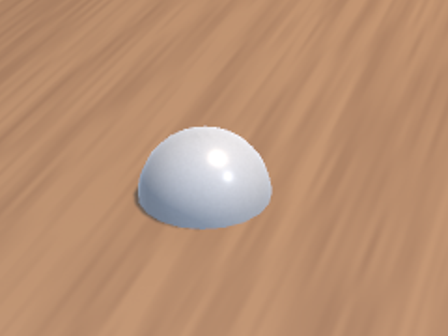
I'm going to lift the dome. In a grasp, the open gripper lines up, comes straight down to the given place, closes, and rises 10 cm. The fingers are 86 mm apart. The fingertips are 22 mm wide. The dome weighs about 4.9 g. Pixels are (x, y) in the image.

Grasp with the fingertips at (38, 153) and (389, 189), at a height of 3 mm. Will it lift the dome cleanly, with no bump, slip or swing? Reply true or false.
true
